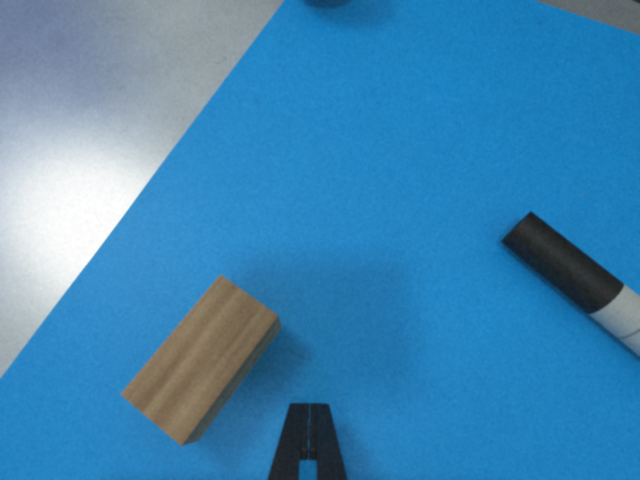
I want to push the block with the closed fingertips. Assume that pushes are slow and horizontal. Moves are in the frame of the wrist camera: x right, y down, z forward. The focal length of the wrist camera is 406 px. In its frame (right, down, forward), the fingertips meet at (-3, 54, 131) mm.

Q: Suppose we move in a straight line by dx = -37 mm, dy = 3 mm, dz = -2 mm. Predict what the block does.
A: It slides, and turns clockwise by about 20° (seen from above).
